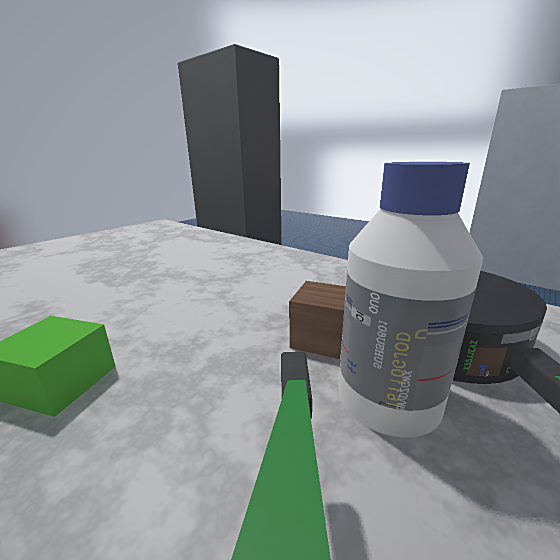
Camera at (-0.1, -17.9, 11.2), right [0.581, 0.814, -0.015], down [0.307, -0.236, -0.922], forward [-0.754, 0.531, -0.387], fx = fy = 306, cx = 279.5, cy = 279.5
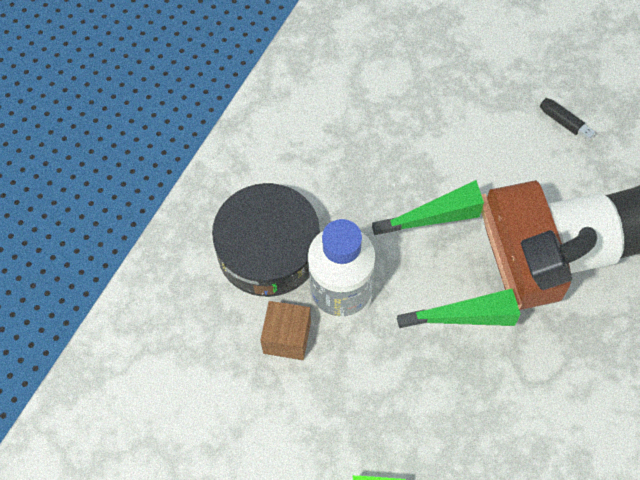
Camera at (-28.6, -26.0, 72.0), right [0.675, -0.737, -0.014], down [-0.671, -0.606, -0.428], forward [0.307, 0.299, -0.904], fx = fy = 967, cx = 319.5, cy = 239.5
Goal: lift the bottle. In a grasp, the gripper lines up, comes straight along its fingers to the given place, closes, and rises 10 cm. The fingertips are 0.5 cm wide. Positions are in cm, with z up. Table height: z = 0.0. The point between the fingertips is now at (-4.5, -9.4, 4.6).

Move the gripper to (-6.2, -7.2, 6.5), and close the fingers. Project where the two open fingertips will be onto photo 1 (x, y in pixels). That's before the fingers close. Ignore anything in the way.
(321, 280) and (498, 278)

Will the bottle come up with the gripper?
Yes
